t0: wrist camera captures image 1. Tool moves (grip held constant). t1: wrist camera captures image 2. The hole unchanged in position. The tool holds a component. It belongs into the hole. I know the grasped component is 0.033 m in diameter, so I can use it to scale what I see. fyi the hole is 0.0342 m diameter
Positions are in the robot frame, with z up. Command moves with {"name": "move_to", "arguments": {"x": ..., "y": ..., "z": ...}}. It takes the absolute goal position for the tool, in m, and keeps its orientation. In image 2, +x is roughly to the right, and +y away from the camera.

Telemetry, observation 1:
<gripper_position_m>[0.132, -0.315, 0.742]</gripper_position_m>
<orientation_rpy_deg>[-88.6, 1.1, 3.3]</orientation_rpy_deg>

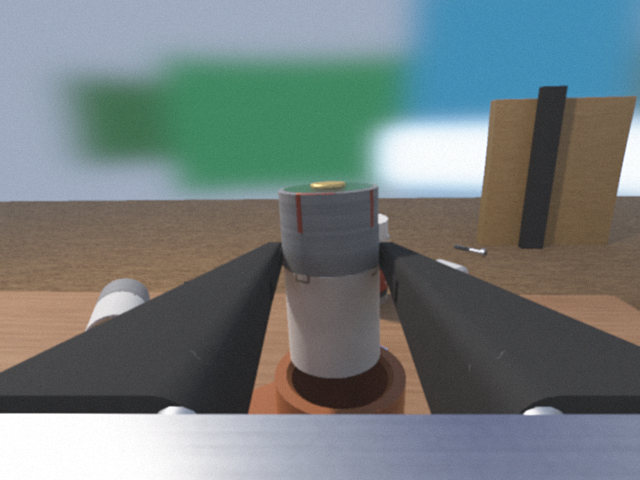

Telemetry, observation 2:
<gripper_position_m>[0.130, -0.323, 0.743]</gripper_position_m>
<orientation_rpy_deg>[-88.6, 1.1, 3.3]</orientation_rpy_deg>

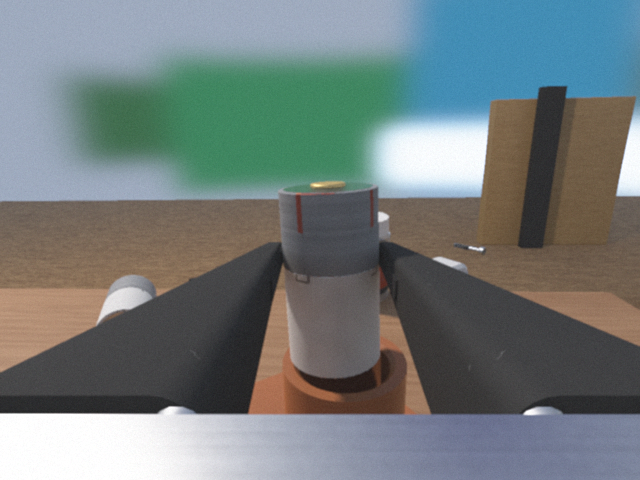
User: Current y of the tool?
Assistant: -0.323 m
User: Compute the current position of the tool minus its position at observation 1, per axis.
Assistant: [-0.002, -0.008, 0.001]
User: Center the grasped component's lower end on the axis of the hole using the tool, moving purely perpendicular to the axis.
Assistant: {"name": "move_to", "arguments": {"x": 0.133, "y": -0.323, "z": 0.743}}
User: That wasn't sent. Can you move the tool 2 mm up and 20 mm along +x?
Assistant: {"name": "move_to", "arguments": {"x": 0.150, "y": -0.323, "z": 0.745}}
